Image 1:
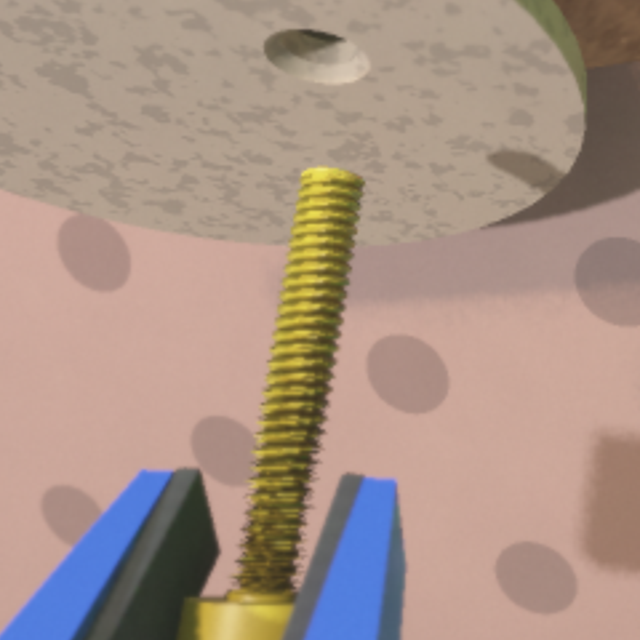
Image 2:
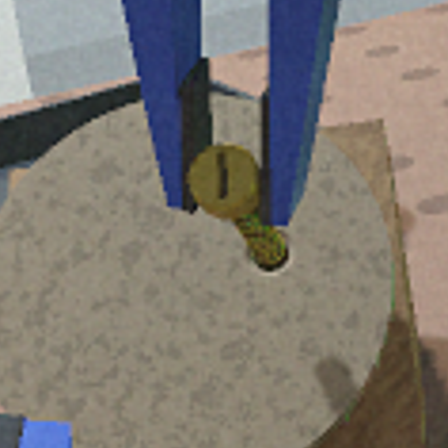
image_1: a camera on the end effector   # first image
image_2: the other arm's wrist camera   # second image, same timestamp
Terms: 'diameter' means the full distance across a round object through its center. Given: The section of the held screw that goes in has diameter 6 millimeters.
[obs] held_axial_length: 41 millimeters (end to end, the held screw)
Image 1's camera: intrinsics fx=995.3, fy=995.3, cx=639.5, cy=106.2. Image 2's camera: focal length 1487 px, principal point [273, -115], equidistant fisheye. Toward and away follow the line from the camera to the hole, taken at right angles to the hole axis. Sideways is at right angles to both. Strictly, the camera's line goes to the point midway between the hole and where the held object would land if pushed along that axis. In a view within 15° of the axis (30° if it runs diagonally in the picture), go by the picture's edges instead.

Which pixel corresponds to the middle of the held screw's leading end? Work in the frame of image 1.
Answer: [333, 177]
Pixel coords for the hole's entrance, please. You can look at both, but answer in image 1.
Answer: [317, 57]
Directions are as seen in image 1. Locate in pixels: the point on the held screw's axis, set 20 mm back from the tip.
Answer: [296, 399]
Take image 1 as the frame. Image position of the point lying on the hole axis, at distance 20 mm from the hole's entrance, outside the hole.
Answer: [272, 256]
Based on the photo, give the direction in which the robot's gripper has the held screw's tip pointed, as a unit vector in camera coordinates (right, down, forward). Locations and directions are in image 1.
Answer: [0.04, -0.92, 0.40]
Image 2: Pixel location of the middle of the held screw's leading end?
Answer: [269, 249]
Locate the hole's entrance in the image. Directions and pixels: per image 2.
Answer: [269, 251]
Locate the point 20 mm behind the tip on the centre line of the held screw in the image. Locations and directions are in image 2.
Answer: [248, 215]
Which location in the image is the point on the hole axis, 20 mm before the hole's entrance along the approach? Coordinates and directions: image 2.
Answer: [252, 209]
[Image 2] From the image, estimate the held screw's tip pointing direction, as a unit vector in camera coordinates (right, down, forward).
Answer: [0.18, 0.50, 0.84]
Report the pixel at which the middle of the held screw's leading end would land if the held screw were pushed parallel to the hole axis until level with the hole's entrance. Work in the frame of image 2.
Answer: [279, 271]
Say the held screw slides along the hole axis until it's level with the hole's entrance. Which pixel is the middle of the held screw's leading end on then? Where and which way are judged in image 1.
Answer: [353, 77]
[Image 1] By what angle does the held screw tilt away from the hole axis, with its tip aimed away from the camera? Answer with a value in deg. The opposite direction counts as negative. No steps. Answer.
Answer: -5
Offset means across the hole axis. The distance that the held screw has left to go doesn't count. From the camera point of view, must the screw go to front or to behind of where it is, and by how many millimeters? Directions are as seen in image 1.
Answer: To front, 2 mm
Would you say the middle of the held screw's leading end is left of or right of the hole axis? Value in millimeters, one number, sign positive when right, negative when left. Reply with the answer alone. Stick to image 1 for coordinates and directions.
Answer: 4
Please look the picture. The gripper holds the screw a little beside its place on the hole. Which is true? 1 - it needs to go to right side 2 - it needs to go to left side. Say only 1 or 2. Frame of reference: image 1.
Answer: 2
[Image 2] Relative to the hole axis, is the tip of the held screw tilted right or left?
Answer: Right
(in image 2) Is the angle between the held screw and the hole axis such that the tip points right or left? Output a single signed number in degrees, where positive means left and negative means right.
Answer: -3
